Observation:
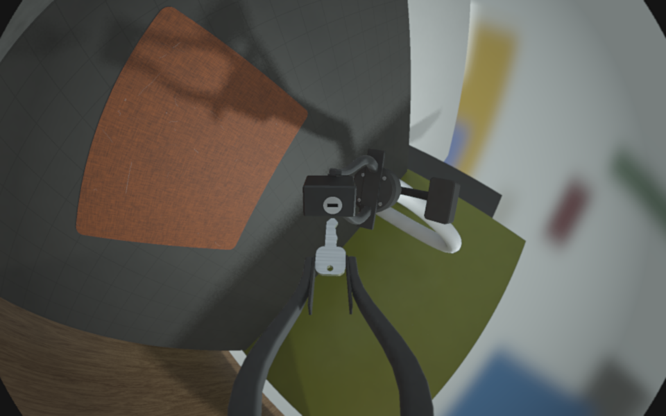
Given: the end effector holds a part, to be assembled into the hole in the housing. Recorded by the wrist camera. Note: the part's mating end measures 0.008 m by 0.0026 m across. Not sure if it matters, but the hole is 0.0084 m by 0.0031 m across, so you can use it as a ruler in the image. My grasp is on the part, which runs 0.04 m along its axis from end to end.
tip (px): [332, 219]
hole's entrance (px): [332, 205]
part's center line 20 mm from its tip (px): [331, 245]
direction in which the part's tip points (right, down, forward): [0.04, -0.81, 0.58]
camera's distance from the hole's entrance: 17.4 cm
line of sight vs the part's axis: 57.4°
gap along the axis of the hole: 1.65 cm
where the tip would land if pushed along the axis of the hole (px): [332, 209]

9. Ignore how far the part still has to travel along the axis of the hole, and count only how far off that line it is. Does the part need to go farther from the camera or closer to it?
Closer to the camera, by 3.6 mm.

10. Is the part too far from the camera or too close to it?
Too far from the camera, by 3.6 mm.

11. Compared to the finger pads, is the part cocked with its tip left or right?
right

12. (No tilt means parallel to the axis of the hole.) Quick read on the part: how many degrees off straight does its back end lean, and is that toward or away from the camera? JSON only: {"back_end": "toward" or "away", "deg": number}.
{"back_end": "away", "deg": 31.0}

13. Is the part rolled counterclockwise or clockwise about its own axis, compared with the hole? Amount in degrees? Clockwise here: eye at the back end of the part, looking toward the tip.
1.8° counterclockwise

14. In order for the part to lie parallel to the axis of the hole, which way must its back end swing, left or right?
right

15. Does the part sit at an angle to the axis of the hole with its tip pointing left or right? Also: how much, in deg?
3.1° right

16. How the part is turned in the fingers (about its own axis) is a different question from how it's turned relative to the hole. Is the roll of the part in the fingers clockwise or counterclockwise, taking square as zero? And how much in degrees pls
0.9° counterclockwise
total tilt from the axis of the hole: 31.1°
